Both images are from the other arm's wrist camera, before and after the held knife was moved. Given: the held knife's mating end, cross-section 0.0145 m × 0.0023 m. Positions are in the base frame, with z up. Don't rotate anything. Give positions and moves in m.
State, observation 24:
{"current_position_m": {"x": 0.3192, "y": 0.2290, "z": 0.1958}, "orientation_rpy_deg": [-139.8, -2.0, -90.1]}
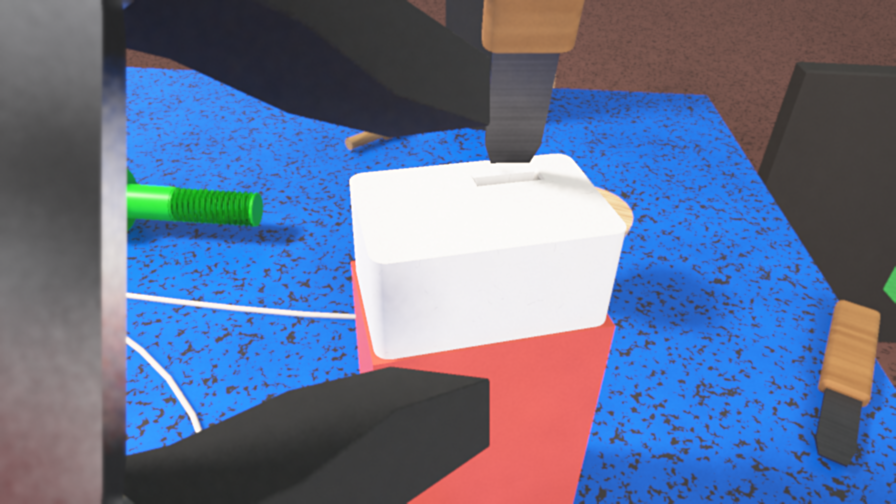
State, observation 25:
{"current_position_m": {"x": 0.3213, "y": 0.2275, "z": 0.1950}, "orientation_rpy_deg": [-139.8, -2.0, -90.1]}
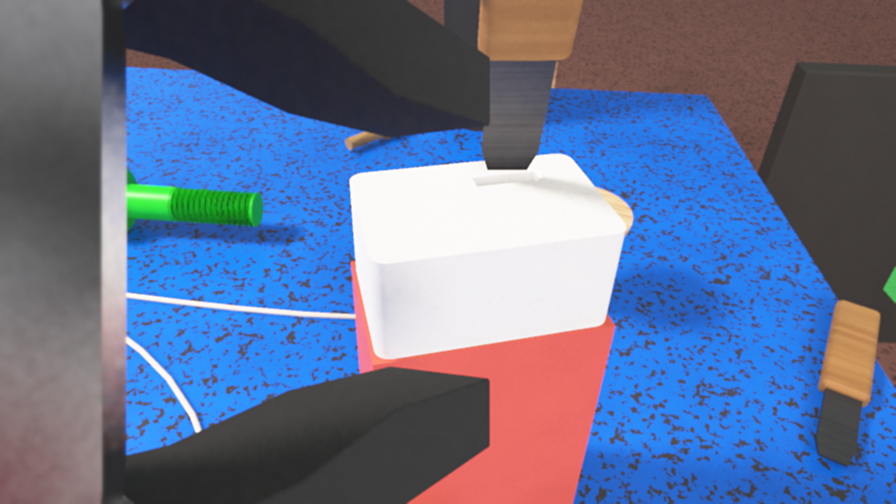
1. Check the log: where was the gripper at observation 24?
{"x": 0.3192, "y": 0.2290, "z": 0.1958}
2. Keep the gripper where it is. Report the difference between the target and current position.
{"x": 0.0000, "y": 0.0000, "z": 0.0000}
